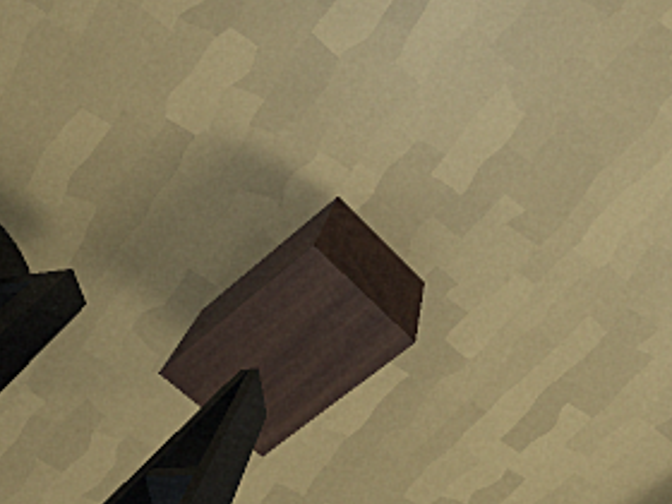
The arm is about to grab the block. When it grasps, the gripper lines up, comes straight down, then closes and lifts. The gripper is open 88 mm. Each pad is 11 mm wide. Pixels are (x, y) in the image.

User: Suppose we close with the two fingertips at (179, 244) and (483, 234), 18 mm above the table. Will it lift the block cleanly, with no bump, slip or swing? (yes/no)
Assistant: no
